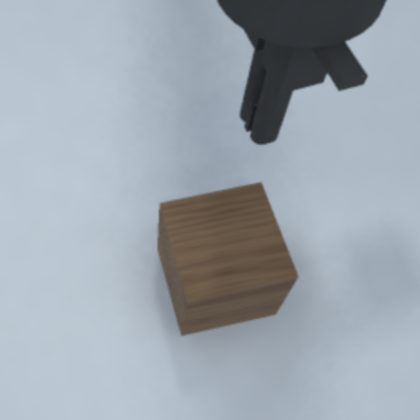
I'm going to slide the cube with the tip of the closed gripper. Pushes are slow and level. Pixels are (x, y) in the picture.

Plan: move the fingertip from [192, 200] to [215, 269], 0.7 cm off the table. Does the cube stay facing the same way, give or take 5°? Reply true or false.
true
